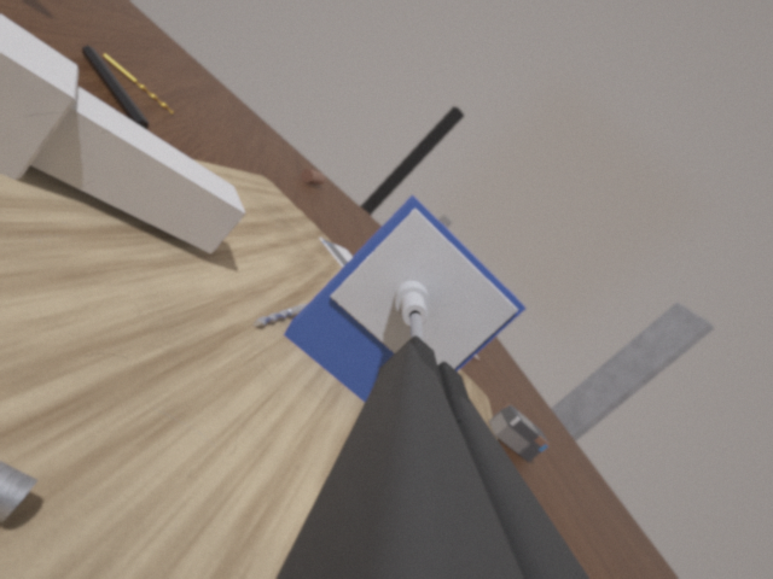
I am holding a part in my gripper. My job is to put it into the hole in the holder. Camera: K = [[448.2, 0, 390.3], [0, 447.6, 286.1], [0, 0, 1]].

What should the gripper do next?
Tilt the part's rear end 3° right and 4° towards the camera, pivoting on its leading end. Shift the part 0.0005 m away from the camera. Then push it straight in.
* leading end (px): [415, 317]
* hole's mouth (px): [414, 315]
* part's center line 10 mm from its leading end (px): [416, 330]
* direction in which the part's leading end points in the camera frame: [0.02, -0.35, 0.94]
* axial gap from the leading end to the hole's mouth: 0.0036 m
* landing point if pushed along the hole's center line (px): [414, 314]
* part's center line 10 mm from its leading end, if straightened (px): [417, 328]
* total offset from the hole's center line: 0.0005 m
